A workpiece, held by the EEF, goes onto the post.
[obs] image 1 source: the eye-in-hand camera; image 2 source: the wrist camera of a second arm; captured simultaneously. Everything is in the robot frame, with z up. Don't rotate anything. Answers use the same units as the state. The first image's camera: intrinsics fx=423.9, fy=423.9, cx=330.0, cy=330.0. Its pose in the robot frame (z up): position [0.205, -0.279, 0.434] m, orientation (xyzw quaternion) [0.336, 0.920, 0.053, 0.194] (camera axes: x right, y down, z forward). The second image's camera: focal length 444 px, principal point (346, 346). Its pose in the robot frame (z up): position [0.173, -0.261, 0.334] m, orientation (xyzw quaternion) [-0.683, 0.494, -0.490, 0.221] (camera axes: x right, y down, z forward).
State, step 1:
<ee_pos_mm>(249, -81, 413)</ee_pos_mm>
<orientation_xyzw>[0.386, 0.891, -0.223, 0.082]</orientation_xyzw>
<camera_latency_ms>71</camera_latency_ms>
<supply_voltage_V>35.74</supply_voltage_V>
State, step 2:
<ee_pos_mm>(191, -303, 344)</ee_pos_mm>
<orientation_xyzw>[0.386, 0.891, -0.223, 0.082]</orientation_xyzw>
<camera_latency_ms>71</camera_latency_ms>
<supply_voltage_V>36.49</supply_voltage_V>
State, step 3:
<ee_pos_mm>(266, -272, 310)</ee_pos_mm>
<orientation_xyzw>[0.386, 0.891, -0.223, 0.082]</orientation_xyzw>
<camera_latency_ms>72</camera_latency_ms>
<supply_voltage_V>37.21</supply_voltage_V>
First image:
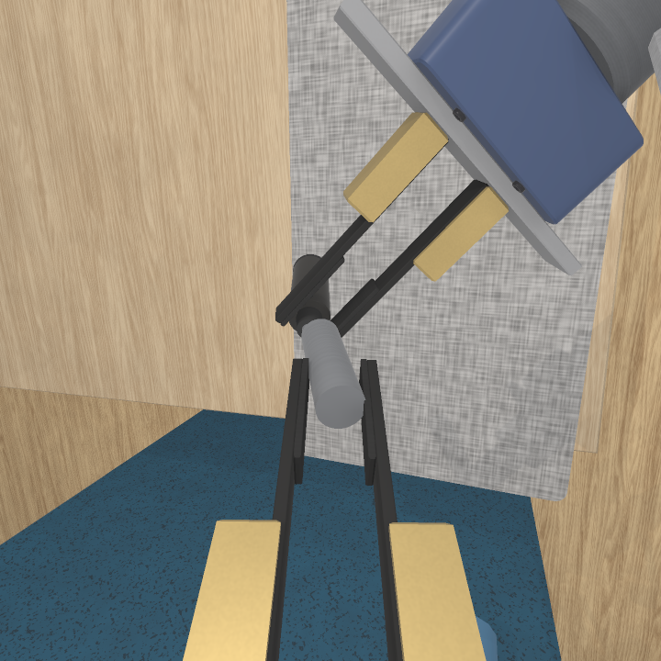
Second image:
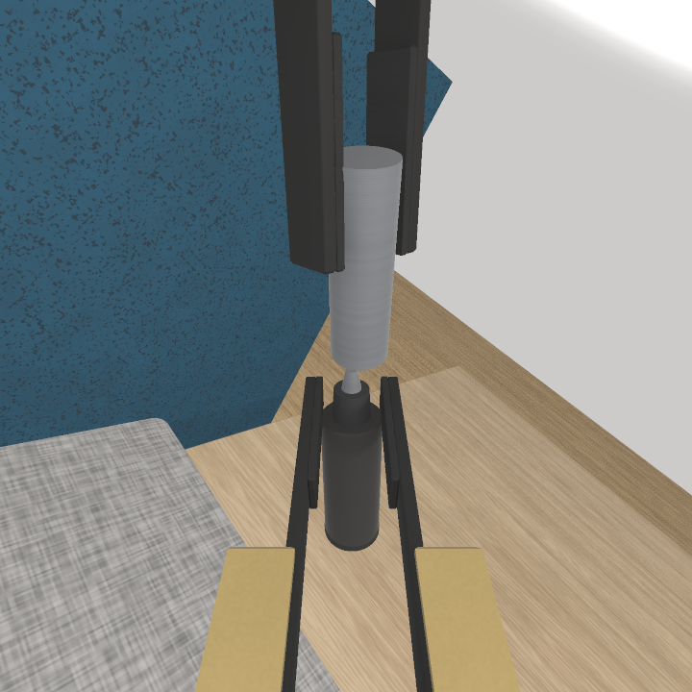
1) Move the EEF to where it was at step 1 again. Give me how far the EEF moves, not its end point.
(-17, 191, 103)
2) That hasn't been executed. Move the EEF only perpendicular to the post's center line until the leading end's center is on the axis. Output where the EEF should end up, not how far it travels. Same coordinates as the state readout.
(275, -270, 309)
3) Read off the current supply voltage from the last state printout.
37.21 V
